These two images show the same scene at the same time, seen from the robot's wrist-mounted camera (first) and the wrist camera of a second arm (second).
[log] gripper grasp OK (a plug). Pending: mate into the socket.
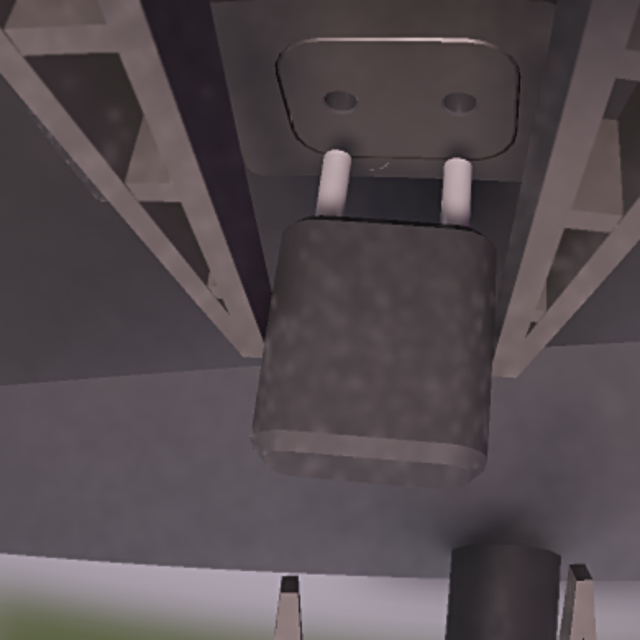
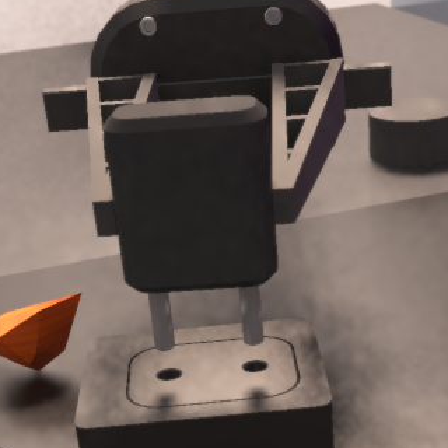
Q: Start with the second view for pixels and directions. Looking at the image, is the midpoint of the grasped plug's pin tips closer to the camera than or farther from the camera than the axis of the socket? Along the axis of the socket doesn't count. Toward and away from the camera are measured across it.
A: closer
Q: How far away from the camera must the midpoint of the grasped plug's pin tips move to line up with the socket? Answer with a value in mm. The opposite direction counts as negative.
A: 4.2
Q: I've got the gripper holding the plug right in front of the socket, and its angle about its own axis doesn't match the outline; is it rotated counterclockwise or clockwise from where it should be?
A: It's rotated 4.4° clockwise from where it should be.
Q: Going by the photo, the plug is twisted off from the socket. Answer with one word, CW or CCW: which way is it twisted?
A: CW
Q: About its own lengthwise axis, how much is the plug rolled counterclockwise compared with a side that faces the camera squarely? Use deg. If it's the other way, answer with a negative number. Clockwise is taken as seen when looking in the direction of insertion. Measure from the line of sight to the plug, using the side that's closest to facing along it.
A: -5.7
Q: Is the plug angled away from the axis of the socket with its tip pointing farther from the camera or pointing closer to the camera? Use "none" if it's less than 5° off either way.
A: none
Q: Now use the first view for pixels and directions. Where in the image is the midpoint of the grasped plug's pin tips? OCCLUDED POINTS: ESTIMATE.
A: (398, 159)
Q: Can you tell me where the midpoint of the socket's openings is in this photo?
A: (399, 103)
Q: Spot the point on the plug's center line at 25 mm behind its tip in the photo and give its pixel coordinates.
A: (384, 298)
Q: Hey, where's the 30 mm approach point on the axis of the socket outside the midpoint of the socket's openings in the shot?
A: (383, 265)
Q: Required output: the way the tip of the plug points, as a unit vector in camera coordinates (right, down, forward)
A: [0.09, -0.94, 0.34]
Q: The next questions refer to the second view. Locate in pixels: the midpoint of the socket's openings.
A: (212, 370)
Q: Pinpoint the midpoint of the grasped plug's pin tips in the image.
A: (209, 345)
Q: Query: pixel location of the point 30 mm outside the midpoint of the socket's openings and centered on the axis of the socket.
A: (198, 242)
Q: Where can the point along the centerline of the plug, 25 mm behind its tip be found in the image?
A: (197, 234)
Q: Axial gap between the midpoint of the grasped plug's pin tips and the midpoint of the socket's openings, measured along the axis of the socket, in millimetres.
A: 8.2 mm
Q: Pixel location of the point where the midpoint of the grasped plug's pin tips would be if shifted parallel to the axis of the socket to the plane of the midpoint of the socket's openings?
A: (212, 379)
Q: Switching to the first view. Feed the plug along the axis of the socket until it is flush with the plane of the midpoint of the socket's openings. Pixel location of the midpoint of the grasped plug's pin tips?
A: (402, 119)
